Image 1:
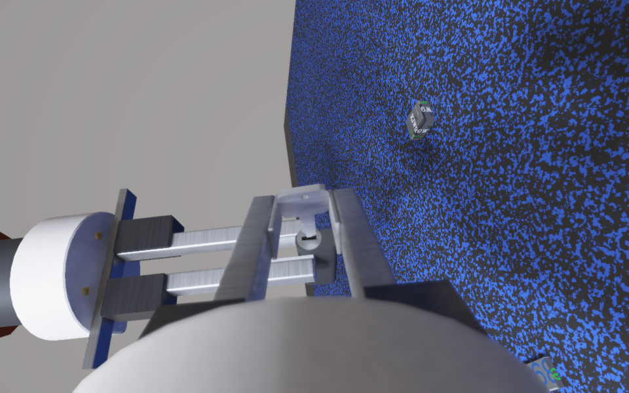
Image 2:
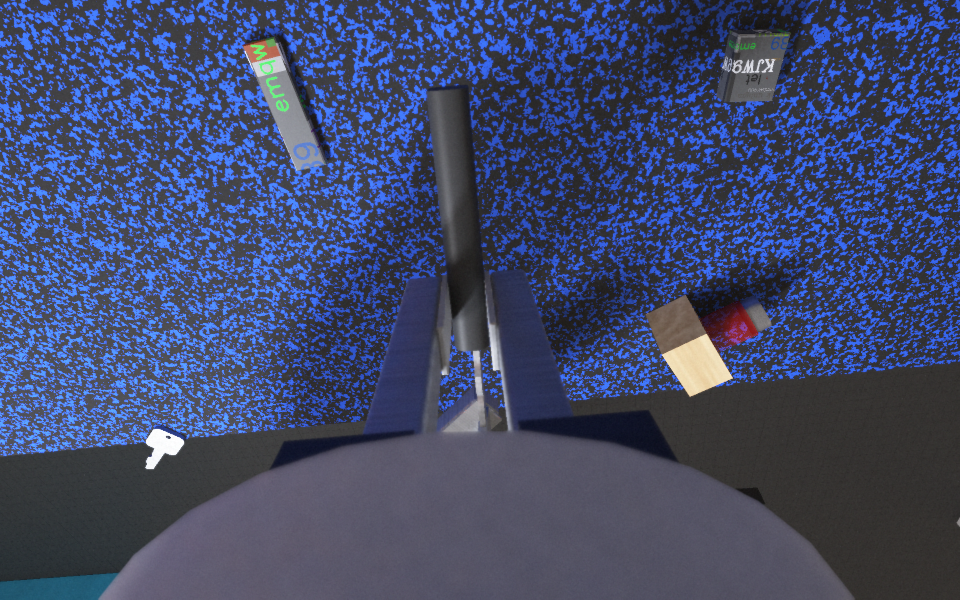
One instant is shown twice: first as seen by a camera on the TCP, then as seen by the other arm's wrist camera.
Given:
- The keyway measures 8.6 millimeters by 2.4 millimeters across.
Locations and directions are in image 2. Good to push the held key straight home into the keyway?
Not yet. Roll the held key 4 degrees clockwise, as seen from its rear end. Then push it straight in.
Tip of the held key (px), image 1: [308, 235]
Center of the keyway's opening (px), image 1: [309, 238]
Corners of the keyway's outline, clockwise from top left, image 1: [301, 236], [316, 235], [316, 239], [301, 240]
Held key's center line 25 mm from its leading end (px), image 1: [306, 216]
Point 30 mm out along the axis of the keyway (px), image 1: [306, 215]
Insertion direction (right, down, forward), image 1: [0.04, 0.48, 0.88]
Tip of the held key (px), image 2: [476, 349]
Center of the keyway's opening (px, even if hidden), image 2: [475, 338]
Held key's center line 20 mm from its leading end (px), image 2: [481, 399]
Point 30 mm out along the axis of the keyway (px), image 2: [482, 413]
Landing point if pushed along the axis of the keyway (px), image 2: [475, 338]
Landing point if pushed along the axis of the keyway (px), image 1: [309, 238]
